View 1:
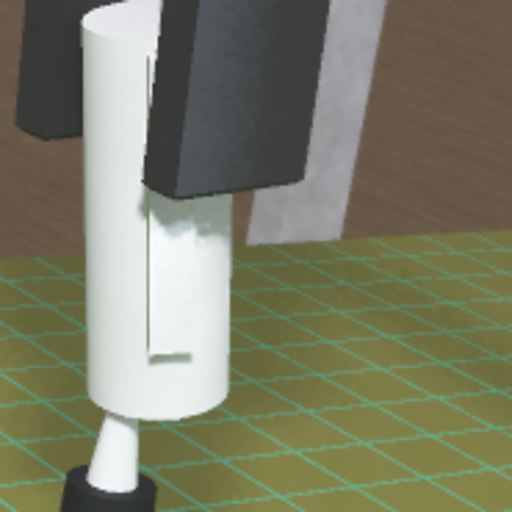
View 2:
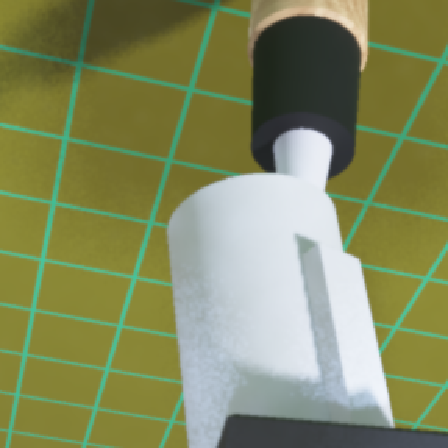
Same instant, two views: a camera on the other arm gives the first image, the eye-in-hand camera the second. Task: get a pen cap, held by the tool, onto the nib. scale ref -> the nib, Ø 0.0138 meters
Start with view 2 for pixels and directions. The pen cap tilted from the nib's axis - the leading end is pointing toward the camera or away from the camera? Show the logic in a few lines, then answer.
If it were straight, the pen cap would be seen about 51° from end-on
It's seen about 54° from end-on
Its tail end leans 54 - 51 = 3° away from the camera, so its leading end points toward the camera
=> toward

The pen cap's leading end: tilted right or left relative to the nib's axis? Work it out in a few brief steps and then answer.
Leading end at (251, 224)
20 mm back along its center line: (275, 383)
If it were straight, that would be at (239, 379)
The difference has a component of 36.0 px right
At about 9.88 px/mm, that's 36.0 / 9.88 = 3.6 mm
Its tail end leans asin(3.6 / 20) = 10° that way, so its leading end points left
=> left

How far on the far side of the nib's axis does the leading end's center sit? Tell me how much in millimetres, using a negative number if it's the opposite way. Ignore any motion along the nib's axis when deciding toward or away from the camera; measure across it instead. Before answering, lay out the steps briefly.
View 2: leading end at (251, 224), nib at (299, 218)
View 1: leading end at (157, 390), nib at (123, 408)
Let g be the gap along the axis, d the offset away from view 2's camera, and s the offset to the right in view 2
s ≈ -5.3 mm
In view 2 it looks 1.0 mm out along the axis: 0.78 g + 0.63 d + 0.02 s = 1.0
In view 1 it looks 4.1 mm across the axis (right is positive): -0.77 d - 0.63 s = 4.1
Solving: g = 2.2 mm, d = -1.0 mm
=> -1.0
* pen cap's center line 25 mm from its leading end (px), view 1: (157, 215)
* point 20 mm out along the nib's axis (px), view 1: (146, 265)
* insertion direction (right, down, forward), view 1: [-0.11, 0.92, 0.38]
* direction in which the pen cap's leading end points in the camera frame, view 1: [0.05, 0.89, 0.46]
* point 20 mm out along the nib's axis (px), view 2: (292, 369)
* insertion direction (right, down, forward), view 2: [0.04, -0.79, 0.61]
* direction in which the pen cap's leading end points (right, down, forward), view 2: [-0.14, -0.81, 0.57]
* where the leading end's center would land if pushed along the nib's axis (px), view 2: (252, 210)
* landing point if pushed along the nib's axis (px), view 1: (155, 405)
